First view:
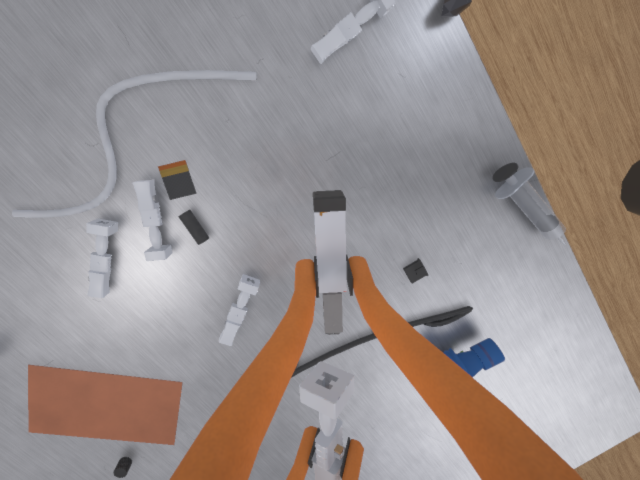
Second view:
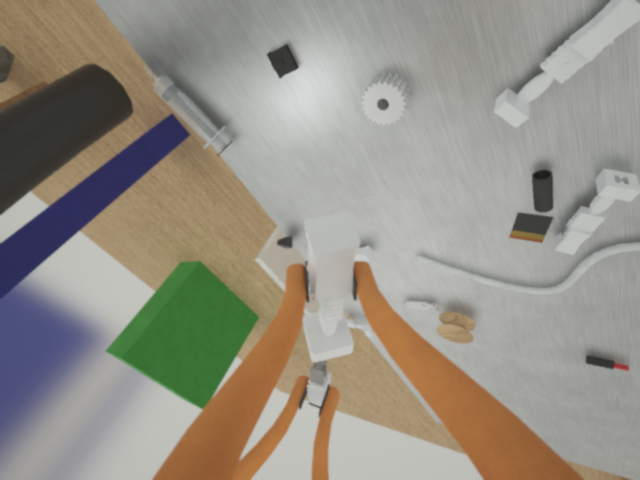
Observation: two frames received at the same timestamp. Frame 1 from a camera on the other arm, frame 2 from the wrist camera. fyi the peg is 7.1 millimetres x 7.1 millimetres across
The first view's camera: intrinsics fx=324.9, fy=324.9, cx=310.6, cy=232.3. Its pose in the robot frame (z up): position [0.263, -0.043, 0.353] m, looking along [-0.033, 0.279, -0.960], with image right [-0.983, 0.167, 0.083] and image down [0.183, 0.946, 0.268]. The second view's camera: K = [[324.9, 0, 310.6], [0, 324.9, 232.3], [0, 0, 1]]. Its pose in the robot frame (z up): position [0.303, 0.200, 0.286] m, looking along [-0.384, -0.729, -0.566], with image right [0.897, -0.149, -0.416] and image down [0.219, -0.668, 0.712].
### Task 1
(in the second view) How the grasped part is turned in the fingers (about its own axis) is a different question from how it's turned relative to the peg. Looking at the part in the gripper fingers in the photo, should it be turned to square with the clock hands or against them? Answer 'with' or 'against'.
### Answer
with
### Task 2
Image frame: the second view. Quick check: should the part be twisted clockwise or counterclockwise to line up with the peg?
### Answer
clockwise
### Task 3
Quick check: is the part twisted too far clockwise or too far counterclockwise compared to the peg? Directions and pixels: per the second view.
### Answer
counterclockwise
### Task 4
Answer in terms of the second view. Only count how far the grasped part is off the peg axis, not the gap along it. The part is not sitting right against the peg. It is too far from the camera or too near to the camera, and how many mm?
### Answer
Too far from the camera, by 1.0 mm.
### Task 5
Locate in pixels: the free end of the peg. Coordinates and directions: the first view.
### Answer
(333,330)
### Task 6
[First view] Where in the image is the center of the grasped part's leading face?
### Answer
(327,380)
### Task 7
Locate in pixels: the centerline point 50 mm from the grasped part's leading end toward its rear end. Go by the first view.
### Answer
(330,460)
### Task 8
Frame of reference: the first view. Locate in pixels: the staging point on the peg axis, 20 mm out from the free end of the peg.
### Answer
(334,369)
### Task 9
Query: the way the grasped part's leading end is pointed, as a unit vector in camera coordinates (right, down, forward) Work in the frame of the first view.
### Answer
[-0.05, -0.94, -0.34]
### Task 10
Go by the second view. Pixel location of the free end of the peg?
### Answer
(318,364)
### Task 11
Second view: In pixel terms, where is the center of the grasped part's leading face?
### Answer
(327,338)
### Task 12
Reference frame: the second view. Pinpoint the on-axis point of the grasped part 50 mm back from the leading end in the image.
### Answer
(329,273)
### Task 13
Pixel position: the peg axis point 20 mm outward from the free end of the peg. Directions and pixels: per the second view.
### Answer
(318,348)
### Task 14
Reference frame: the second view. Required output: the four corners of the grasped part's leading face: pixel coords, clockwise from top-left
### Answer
(303,325), (340,316), (353,353), (312,363)
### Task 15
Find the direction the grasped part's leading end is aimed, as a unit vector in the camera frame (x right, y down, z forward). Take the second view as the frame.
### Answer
[0.02, 0.69, 0.73]
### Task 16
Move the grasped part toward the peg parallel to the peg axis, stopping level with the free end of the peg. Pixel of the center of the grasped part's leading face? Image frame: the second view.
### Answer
(326,362)
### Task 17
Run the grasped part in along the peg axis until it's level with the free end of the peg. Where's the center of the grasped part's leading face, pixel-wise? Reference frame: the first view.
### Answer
(324,327)
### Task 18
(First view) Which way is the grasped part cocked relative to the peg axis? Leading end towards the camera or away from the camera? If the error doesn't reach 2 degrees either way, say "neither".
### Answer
neither
